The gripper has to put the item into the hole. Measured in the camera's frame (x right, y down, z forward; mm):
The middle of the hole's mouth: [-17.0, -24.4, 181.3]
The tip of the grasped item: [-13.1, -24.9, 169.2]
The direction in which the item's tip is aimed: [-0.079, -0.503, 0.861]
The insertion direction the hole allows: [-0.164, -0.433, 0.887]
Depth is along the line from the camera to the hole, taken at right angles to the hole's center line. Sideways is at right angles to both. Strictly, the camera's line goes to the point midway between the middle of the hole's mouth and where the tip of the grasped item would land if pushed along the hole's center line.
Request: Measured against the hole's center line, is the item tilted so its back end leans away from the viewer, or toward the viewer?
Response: Away

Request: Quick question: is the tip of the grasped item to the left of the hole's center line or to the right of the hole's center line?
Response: Right

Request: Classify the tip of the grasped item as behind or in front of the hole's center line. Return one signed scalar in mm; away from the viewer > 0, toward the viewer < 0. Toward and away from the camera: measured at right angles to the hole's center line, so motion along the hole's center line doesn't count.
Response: -5.1

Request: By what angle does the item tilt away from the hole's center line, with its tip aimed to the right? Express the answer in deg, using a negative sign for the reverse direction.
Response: 5.7
